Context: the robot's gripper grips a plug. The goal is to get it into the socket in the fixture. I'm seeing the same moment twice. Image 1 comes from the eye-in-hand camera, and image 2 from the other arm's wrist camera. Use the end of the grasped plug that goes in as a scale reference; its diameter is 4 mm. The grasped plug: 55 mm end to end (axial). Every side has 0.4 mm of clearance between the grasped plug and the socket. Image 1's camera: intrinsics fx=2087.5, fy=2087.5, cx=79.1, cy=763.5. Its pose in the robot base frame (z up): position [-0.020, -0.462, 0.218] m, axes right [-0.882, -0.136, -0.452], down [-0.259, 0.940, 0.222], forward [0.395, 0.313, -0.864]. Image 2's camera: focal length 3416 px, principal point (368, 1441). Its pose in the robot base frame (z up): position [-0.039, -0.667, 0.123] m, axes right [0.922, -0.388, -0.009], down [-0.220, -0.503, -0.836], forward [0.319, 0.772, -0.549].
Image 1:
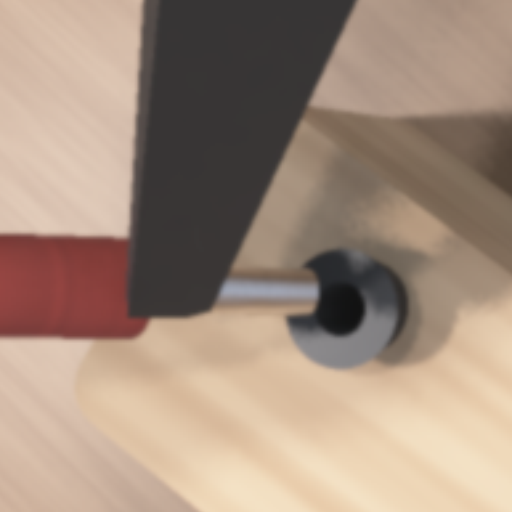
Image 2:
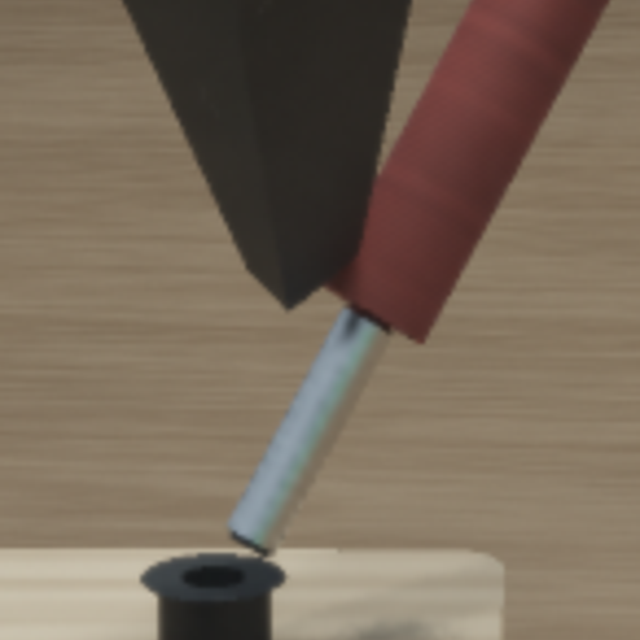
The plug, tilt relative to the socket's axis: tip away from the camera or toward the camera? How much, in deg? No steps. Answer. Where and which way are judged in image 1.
34° toward
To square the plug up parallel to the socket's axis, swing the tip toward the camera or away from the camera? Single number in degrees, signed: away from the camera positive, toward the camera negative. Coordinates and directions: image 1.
34
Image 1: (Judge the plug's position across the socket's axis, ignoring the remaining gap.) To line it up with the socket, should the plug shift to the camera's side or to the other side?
the camera's side
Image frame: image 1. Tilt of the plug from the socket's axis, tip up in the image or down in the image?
down
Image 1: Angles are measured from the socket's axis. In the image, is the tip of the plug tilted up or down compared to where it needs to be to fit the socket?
down
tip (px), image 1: (310, 292)
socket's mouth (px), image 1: (340, 309)
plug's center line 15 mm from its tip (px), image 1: (162, 289)
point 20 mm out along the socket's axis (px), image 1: (253, 318)
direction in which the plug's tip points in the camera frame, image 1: [0.88, -0.09, 0.47]
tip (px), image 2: (246, 547)
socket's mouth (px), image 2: (213, 577)
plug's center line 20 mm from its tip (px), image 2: (386, 288)
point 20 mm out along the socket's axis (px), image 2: (203, 291)
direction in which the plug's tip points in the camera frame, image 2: [-0.49, 0.84, 0.23]
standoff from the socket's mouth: 2.2 mm
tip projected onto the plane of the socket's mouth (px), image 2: (247, 578)
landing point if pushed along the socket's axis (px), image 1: (320, 291)
